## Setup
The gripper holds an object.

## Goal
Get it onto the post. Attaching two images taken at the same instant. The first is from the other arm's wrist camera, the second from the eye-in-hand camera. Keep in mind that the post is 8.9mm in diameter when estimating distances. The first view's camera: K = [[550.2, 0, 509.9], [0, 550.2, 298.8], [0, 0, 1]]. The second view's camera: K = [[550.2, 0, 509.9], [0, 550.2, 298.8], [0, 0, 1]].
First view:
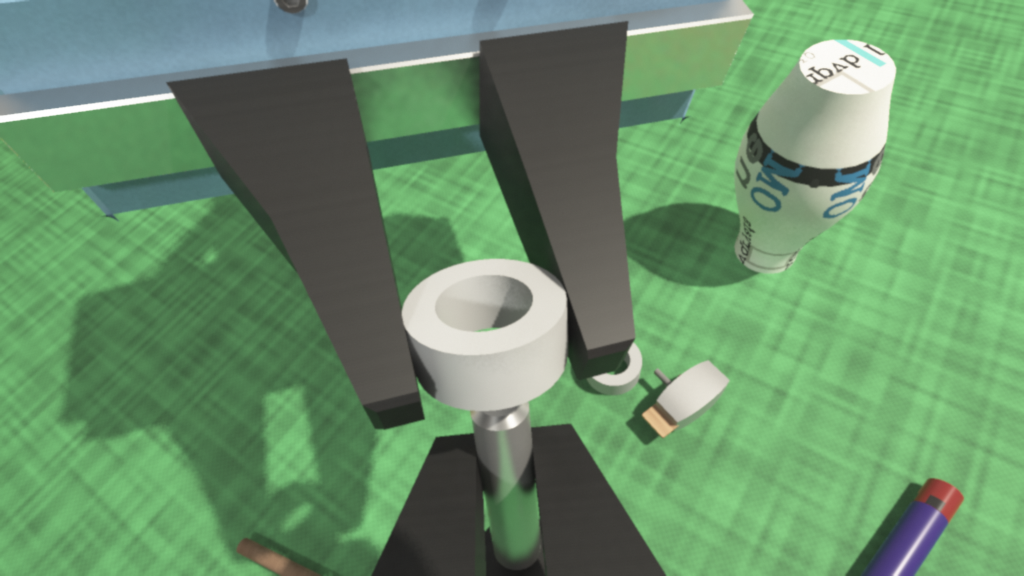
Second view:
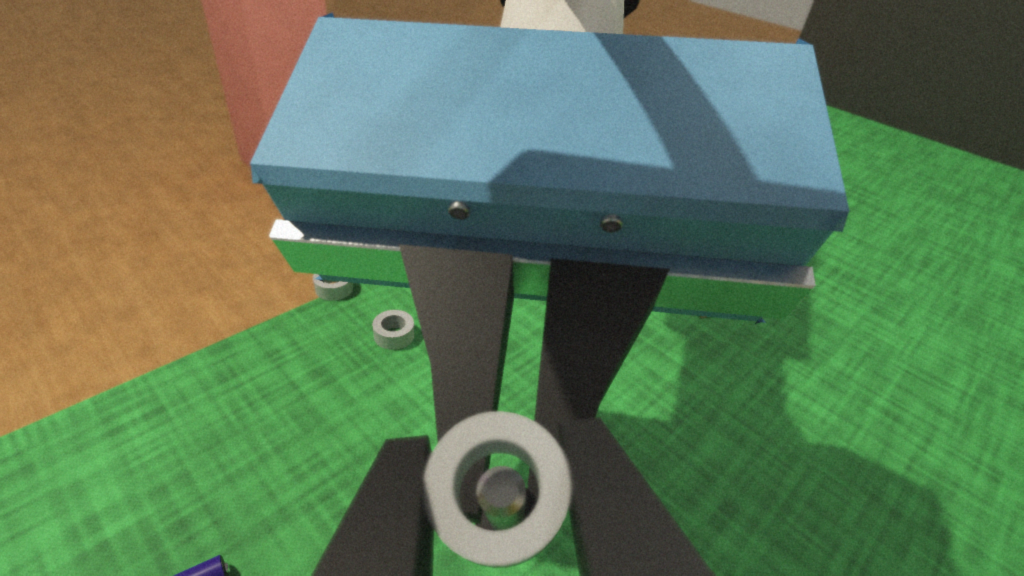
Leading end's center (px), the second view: (499, 493)
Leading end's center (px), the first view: (491, 356)
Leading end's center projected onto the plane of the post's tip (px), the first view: (496, 393)
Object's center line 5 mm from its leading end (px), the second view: (498, 488)
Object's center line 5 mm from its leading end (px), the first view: (487, 328)
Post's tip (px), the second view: (500, 489)
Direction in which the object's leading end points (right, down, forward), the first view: [0.08, 0.82, 0.57]

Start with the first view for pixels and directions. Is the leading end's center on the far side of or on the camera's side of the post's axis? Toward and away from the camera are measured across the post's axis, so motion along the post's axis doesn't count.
Far side

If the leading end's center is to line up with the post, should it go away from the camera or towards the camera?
Towards
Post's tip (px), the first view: (498, 401)
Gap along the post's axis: 7 mm

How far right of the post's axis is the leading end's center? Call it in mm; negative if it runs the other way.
0

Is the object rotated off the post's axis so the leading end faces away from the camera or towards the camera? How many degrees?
0°
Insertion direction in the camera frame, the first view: [0.08, 0.82, 0.57]
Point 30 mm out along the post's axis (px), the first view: (475, 218)
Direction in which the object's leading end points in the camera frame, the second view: [0.02, 0.47, 0.88]
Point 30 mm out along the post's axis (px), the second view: (490, 451)
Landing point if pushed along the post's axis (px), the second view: (501, 500)
